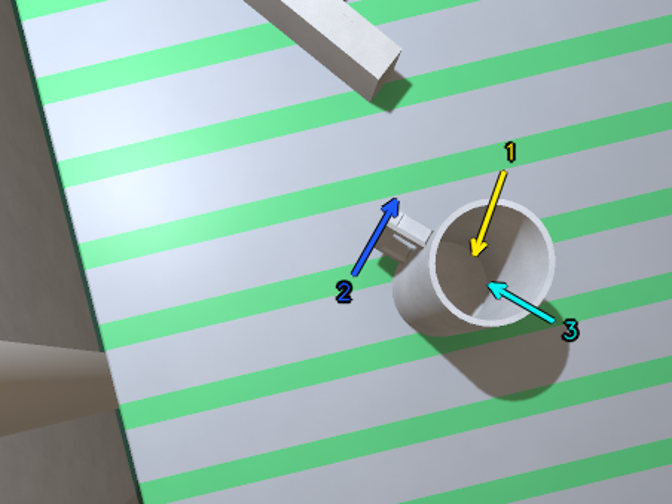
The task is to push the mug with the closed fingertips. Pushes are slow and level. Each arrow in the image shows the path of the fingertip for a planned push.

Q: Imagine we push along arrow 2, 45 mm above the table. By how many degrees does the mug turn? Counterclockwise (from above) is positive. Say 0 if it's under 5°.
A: -31
